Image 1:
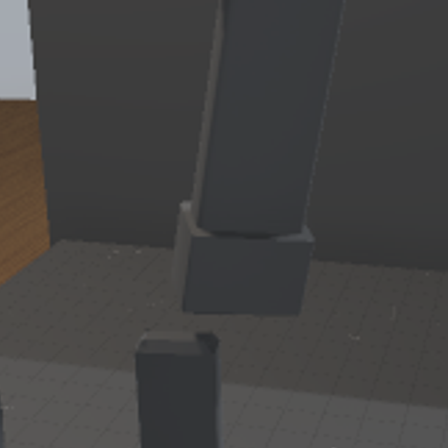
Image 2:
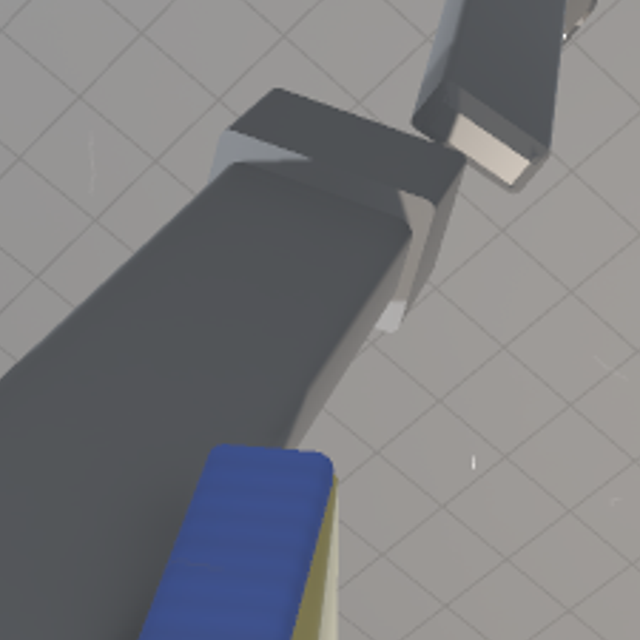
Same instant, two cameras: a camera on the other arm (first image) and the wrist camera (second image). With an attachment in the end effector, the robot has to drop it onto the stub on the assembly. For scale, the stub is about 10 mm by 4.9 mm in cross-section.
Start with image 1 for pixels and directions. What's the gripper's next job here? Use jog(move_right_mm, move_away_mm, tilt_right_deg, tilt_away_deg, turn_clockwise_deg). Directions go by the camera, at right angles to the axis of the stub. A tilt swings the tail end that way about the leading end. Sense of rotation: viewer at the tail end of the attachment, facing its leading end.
jog(-7.4, -5.7, -9, 5, 21)
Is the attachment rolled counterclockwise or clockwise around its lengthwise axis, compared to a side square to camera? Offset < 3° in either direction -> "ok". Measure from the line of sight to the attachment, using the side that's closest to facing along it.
Counterclockwise
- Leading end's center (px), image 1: (234, 296)
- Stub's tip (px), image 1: (176, 336)
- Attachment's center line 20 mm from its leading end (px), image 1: (258, 149)
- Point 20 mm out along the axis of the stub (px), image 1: (169, 179)
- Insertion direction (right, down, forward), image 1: [0.02, 0.95, 0.32]
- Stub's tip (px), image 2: (479, 145)
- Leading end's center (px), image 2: (352, 180)
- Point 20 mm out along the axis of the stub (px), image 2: (451, 287)
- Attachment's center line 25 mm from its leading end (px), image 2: (237, 319)
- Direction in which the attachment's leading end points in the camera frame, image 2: [0.17, -0.27, 0.95]
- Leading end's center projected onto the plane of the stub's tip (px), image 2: (357, 165)
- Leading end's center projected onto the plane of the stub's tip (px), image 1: (235, 314)
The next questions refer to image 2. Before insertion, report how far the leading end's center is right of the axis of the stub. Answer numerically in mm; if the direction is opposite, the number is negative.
-8.3
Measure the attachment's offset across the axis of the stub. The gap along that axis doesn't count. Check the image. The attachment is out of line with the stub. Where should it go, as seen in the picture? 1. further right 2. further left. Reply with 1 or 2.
1
